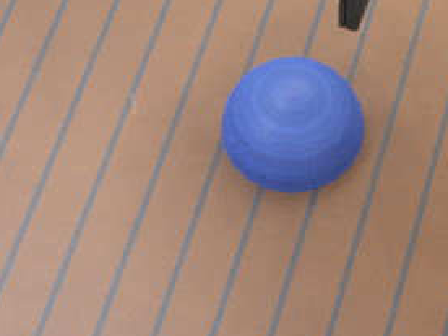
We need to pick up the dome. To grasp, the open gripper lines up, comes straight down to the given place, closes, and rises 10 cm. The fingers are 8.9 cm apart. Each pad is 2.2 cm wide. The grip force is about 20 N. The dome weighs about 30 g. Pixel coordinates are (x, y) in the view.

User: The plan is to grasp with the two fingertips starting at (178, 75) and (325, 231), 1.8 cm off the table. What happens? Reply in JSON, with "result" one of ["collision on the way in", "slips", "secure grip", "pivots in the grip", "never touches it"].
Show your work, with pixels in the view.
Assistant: Way in: clear.
The fingers overlap it by 0.7 cm from their tips.
They meet a corner or a slope.
That's too steep for friction to hold.
Answer: {"result": "slips"}
